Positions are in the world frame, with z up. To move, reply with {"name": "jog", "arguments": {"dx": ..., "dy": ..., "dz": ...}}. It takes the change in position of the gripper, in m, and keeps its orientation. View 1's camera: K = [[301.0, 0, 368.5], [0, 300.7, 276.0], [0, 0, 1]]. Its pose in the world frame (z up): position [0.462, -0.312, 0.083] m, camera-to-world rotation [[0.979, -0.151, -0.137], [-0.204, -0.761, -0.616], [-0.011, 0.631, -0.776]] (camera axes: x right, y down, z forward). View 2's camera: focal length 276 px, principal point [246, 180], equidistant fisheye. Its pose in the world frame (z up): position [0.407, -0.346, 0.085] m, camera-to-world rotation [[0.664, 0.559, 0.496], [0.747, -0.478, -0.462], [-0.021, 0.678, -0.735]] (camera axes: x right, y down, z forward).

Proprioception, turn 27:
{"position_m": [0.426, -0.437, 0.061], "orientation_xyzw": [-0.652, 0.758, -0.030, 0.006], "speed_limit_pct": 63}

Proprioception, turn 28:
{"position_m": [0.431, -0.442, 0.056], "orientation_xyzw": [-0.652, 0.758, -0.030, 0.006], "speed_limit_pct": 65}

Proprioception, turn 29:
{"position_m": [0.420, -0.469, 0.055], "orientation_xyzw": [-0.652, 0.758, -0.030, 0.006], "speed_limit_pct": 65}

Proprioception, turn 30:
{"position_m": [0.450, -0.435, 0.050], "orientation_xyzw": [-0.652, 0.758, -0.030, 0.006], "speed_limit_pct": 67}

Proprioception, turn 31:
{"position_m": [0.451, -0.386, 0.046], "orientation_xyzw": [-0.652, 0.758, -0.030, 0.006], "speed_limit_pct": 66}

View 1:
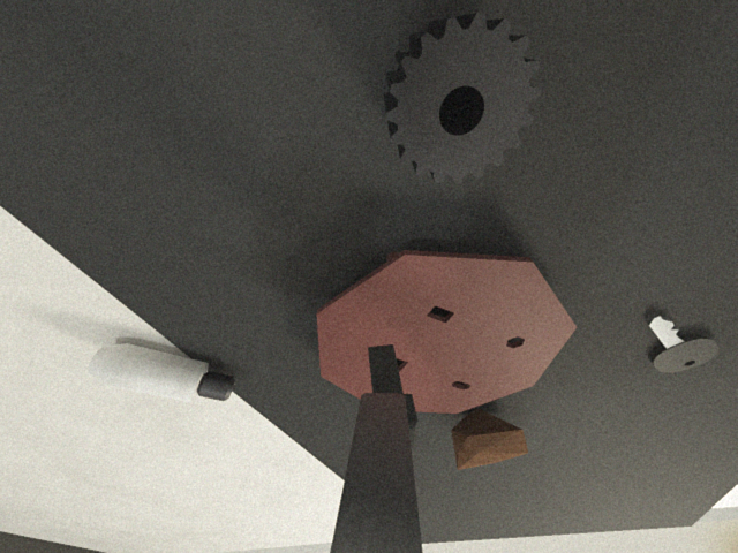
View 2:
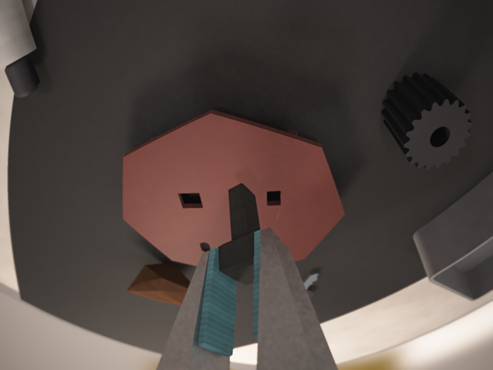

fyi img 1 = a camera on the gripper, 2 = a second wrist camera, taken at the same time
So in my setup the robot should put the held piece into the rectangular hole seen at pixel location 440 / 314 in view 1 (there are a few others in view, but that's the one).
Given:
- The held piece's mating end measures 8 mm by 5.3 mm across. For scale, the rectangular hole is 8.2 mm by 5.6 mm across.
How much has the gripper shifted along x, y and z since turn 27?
[0.025, 0.051, -0.015]
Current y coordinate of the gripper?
-0.386 m
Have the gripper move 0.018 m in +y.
{"name": "jog", "arguments": {"dx": 0.000, "dy": 0.018, "dz": 0.000}}
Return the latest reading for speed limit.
66%
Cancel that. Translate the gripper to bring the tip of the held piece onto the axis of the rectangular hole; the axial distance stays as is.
{"name": "jog", "arguments": {"dx": 0.021, "dy": -0.003, "dz": 0.000}}
